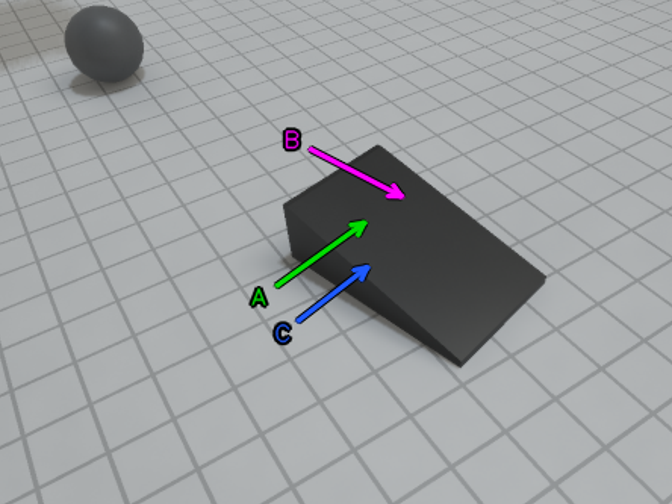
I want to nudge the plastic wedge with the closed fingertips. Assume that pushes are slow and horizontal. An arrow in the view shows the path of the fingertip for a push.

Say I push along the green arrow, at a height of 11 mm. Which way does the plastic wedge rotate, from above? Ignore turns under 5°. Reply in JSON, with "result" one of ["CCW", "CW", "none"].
{"result": "CW"}
